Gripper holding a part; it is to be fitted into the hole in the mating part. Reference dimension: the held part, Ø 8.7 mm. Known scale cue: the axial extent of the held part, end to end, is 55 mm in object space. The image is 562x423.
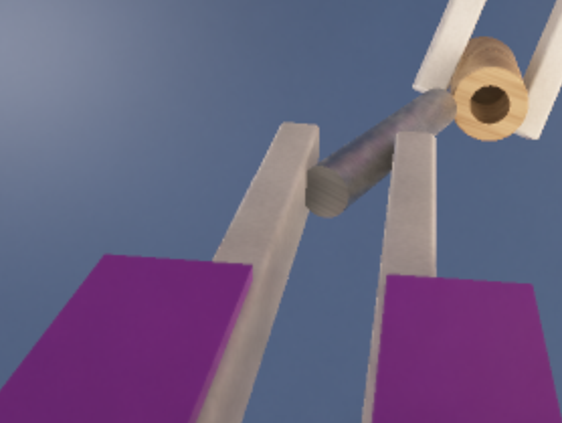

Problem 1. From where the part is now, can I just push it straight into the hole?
No. Tilt the part's rear end 19.1° right and 5.3° away from the camera, pivoting on its tip. Move the part 11.3 mm right and 2.1 mm away from the camera. Then guide it straight in.
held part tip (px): (438, 107)
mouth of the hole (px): (489, 104)
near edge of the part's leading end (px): (436, 88)
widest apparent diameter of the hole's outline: 41 px
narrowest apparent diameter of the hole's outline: 38 px
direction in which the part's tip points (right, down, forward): [0.33, -0.28, 0.90]
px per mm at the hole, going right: 4.5
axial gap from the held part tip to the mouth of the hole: 4.2 mm
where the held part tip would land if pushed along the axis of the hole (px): (437, 101)
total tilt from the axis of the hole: 19.8°
